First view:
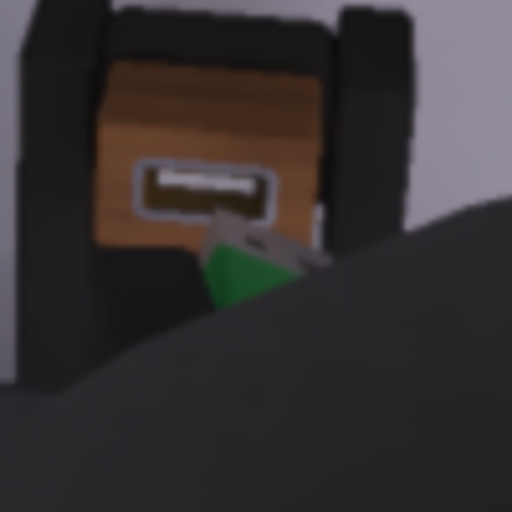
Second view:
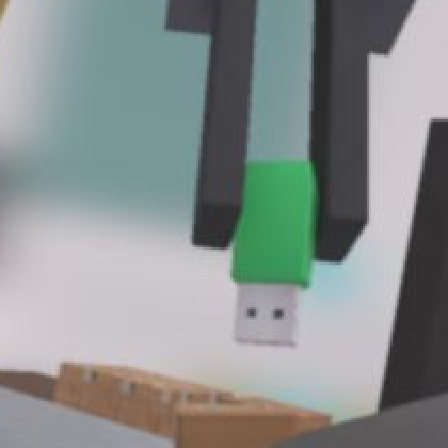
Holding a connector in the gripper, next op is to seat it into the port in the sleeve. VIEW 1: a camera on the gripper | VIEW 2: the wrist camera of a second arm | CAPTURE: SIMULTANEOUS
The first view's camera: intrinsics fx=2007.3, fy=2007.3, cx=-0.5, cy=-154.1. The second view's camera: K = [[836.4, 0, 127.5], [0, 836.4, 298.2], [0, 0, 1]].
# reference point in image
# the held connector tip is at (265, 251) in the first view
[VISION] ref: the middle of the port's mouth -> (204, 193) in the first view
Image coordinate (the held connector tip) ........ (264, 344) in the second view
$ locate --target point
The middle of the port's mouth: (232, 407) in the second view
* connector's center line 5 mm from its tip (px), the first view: (270, 272)
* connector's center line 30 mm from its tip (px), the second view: (277, 198)
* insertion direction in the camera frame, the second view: [0.00, 1.00, -0.02]
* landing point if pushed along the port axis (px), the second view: (265, 406)
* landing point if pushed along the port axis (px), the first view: (270, 184)
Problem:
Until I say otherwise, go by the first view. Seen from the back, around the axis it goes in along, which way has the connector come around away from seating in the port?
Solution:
Clockwise
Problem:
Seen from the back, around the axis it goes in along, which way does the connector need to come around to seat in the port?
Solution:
Counterclockwise
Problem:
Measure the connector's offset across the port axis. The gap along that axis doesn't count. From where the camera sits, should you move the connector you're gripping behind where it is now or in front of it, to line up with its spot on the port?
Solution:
Behind
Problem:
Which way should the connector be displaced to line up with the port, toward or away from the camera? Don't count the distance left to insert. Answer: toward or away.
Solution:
away
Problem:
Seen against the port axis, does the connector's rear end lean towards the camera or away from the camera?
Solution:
towards
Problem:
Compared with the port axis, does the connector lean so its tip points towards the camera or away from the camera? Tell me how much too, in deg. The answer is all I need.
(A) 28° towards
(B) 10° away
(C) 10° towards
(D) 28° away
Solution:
B
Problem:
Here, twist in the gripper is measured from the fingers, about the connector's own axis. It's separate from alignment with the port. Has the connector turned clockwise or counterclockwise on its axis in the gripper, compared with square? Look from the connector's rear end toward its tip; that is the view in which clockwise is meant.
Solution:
clockwise
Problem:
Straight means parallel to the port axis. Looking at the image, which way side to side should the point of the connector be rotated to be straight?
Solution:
Right
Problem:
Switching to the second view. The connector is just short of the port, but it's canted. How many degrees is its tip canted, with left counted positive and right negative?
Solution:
+5°
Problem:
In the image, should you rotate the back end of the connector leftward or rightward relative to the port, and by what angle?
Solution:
Leftward, 5°
